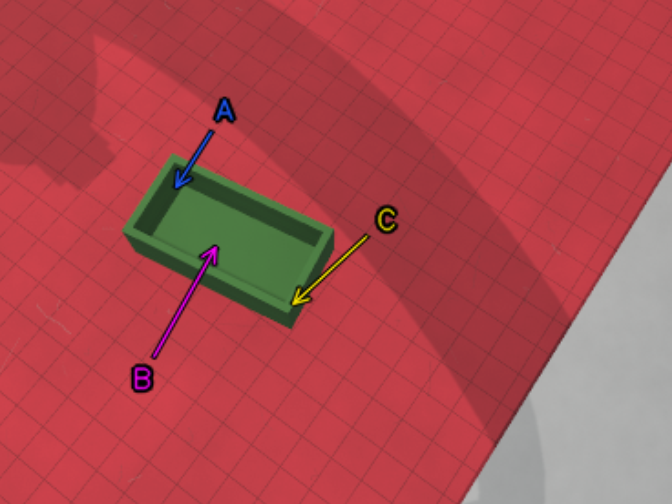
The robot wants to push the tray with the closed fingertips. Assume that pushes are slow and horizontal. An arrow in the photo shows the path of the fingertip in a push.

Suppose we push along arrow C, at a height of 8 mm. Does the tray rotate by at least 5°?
Yes
